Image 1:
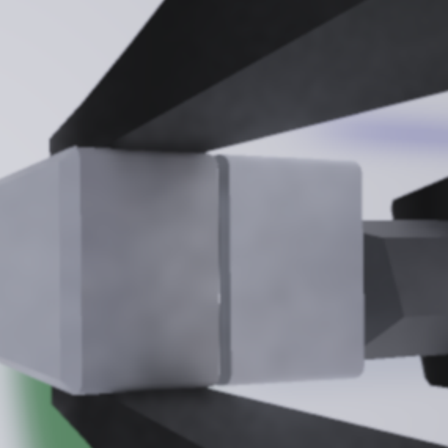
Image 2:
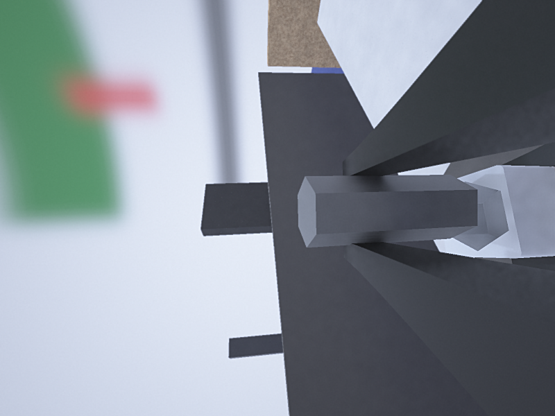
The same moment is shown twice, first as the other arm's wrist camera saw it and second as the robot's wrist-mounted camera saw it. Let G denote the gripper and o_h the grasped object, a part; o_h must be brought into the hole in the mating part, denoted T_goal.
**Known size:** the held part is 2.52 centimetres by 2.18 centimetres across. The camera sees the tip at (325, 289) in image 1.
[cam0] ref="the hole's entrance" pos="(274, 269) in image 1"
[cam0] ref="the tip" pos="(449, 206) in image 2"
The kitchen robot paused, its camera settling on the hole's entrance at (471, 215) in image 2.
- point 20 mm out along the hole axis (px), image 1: (367, 269)
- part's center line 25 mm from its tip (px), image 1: (434, 284)
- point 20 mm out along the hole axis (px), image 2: (427, 216)
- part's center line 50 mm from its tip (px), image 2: (328, 211)
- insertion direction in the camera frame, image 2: [0.99, -0.01, 0.17]
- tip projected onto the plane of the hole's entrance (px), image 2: (471, 206)
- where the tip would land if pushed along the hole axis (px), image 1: (278, 289)
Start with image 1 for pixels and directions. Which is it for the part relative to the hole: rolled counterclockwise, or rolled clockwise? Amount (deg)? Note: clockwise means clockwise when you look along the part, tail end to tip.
clockwise, 12°
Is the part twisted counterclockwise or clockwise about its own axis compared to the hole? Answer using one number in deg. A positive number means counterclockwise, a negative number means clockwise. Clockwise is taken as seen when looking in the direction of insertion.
-12
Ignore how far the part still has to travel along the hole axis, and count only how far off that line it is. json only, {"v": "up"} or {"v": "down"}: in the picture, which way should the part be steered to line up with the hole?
{"v": "up"}
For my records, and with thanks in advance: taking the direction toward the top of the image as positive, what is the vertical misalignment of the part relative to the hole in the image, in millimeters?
-3 mm
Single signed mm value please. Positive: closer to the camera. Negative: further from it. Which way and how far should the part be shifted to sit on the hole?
-1
